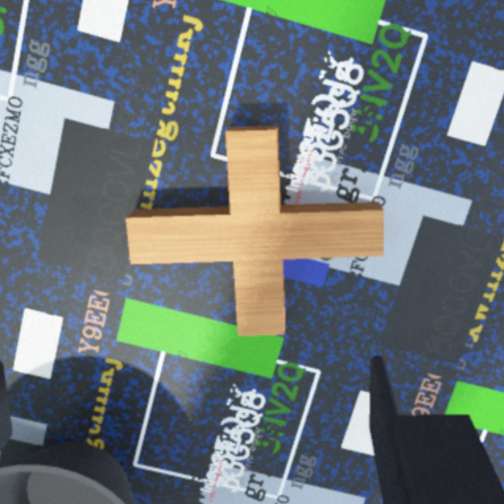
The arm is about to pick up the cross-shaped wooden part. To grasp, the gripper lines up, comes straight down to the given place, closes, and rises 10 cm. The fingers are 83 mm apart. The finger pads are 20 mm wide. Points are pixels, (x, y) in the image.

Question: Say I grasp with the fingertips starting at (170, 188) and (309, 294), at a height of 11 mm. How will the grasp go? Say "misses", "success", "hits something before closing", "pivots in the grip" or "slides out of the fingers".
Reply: success
